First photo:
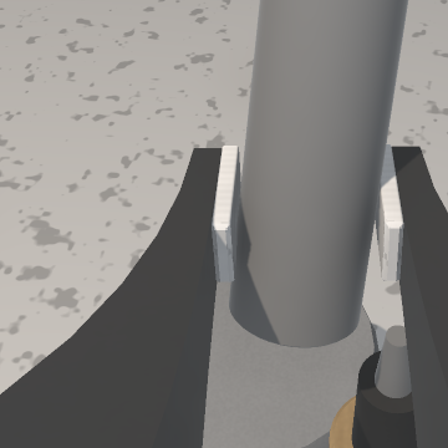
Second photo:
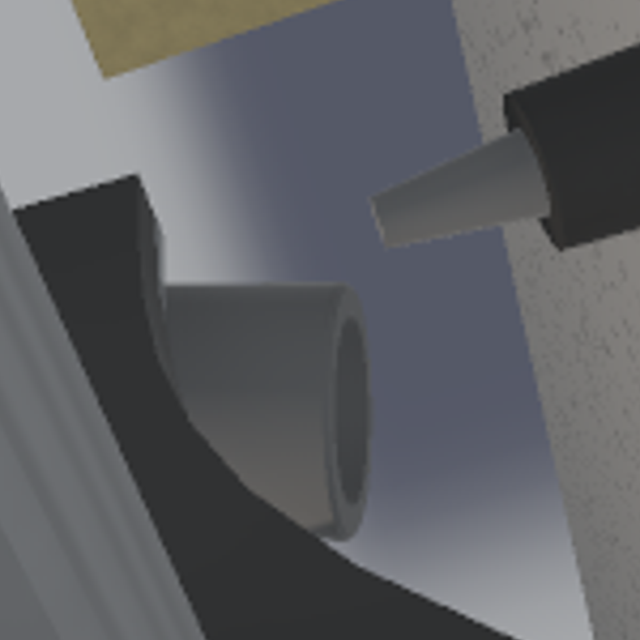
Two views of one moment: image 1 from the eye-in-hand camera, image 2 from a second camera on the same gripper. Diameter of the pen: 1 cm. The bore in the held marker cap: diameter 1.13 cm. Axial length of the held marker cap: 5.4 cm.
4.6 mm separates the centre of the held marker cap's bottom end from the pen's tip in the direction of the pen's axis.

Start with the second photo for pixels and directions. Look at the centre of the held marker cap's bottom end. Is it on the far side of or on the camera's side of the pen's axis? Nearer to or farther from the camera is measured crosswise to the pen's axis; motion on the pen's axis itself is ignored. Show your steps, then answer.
The second photo: leading end at (352, 409), pen at (377, 222)
The first photo: leading end at (294, 309), pen at (398, 335)
Let g be the gap along the axis, d the offset away from the second photo's camera, and s the offset downward in the second photo
s ≈ 9.5 mm
In the second photo it looks 4.9 mm out along the axis: 1.0 g + 0.05 d = 4.9
In the first photo it looks -12.0 mm across the axis (right is positive): -0.74 d - 0.68 s = -12.0
Solving: g = 4.5 mm, d = 7.5 mm
Final answer: far side
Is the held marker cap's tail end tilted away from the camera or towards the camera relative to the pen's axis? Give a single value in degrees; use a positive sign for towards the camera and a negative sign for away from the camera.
-11
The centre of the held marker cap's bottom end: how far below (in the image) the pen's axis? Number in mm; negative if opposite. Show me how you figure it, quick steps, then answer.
Leading end at (352, 409), pen at (377, 222)
Gap along the axis ≈ 4.6 mm
Pushed straight on, it lands at (427, 386)
Its miss has a component of 170.5 px down in the image
Scale that way ≈ 17.9 px/mm
Offset = 170.5 / 17.9 = 9.5 mm
Final answer: 9.5
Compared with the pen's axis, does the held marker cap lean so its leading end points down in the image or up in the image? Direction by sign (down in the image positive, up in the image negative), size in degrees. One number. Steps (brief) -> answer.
Leading end at (352, 409)
10 mm back along its center line: (189, 407)
If it were straight, that would be at (191, 460)
The difference has a component of 50.8 px up in the image
At about 16.86 px/mm, that's 50.8 / 16.86 = 3.0 mm
Its tail end leans asin(3.0 / 10) = 17° that way, so its leading end points down in the image
Final answer: 17
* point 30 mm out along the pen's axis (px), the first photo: (416, 139)
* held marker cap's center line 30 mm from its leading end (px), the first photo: (326, 57)
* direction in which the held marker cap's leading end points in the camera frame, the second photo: [0.95, -0.03, -0.32]
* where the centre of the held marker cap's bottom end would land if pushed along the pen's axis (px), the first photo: (294, 334)
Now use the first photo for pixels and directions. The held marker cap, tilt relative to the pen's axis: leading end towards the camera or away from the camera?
towards
